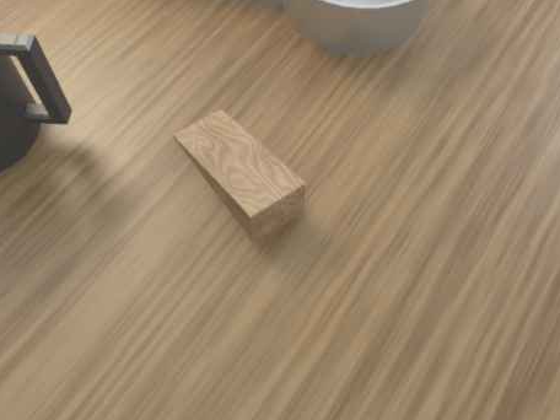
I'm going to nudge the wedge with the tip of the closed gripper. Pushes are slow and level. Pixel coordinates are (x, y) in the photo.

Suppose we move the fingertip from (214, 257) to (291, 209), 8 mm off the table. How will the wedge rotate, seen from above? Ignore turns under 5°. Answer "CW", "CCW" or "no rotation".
CCW

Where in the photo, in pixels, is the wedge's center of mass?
(246, 178)

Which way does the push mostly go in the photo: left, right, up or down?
right
